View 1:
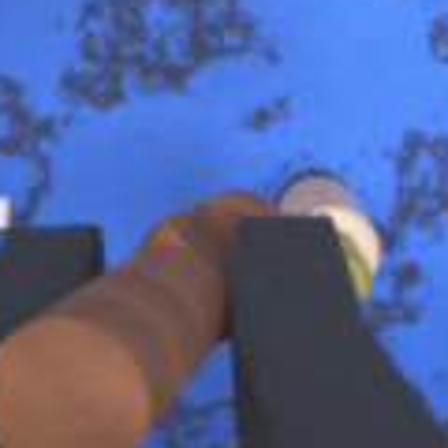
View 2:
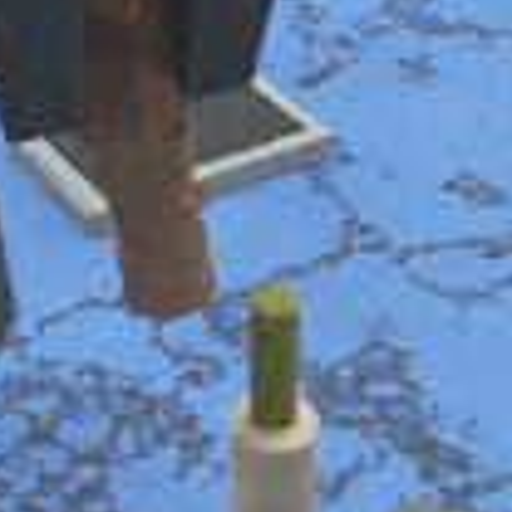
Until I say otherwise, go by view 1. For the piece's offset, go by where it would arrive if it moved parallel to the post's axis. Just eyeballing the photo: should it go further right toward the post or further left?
It should go further right.
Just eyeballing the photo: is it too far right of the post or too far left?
It's too far left.
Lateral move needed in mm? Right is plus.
12.7 mm
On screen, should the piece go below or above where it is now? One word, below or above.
below
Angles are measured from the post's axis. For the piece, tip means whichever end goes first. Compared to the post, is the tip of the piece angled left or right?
Right.
